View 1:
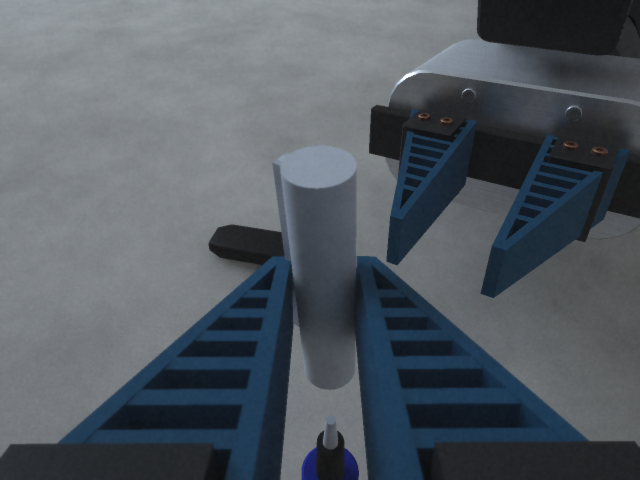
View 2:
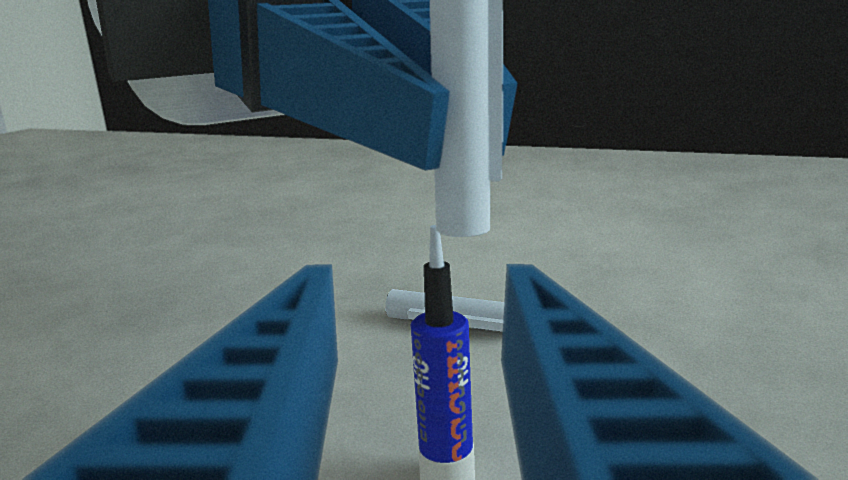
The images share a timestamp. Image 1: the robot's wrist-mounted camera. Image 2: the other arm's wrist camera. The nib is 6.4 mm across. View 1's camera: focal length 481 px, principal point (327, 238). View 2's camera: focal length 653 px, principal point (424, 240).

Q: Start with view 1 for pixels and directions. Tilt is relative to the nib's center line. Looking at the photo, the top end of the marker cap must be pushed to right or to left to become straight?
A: right

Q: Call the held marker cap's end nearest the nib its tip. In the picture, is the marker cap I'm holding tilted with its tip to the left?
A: No

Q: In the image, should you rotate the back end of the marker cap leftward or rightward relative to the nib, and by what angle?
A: Rightward, 2°

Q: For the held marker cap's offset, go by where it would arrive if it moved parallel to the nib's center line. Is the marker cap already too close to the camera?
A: No

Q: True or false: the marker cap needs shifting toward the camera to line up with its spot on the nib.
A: True

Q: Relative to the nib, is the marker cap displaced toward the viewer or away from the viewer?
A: Away from the viewer
